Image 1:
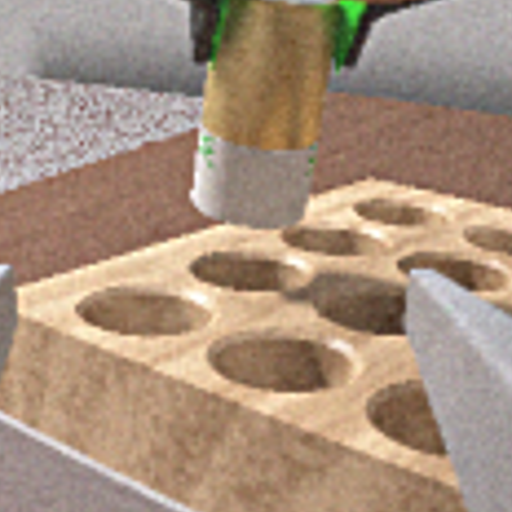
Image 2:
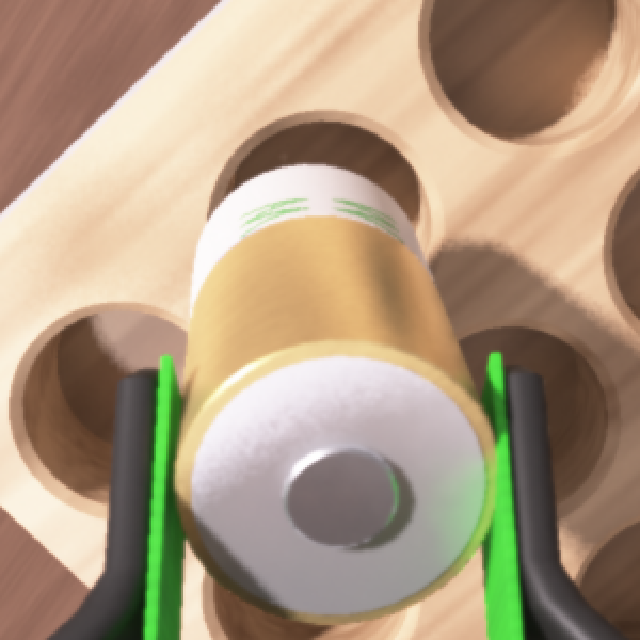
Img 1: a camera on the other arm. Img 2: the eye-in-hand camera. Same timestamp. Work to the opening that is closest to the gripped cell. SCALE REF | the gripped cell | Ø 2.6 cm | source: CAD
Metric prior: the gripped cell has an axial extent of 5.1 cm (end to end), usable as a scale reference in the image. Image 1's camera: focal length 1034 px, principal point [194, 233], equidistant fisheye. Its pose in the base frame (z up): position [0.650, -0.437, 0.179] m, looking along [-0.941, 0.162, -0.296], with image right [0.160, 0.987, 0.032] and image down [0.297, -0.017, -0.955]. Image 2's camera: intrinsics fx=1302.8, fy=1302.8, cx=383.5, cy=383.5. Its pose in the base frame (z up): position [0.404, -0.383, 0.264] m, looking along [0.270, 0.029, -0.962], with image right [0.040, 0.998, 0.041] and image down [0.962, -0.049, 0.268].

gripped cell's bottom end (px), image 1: [249, 204]
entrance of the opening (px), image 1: [252, 269]
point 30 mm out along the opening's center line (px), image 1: [258, 143]
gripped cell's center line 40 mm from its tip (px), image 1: [274, 33]
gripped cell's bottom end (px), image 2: [309, 275]
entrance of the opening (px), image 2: [326, 230]
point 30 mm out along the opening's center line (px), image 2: [325, 275]
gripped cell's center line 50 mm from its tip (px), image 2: [339, 492]
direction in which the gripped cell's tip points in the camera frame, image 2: [-0.10, -0.42, 0.90]
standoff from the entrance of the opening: 16 mm
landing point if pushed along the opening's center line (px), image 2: [311, 250]
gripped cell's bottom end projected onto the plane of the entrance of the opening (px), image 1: [246, 273]
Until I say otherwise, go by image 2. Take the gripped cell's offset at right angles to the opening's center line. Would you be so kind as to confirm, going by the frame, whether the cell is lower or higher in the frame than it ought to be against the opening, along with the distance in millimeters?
Lower, 2 mm
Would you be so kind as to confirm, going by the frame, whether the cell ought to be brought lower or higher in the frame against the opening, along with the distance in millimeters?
Higher, 2 mm
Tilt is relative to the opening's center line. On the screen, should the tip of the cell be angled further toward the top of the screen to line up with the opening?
No
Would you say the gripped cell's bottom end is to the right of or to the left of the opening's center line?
left
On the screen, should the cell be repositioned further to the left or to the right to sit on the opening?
It should be repositioned further to the right.
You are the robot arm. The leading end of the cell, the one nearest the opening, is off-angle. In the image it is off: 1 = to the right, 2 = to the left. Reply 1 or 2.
2
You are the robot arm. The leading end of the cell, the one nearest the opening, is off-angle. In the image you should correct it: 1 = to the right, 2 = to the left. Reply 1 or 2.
1
